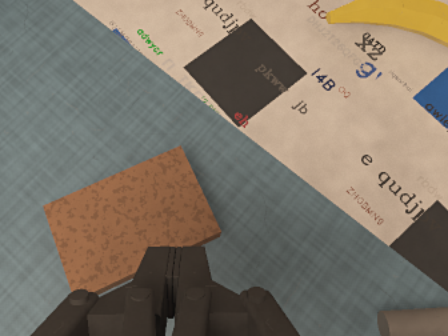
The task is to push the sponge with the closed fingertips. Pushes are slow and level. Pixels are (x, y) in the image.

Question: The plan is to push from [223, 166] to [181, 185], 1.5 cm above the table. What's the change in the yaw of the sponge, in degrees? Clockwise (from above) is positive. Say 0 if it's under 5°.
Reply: 0
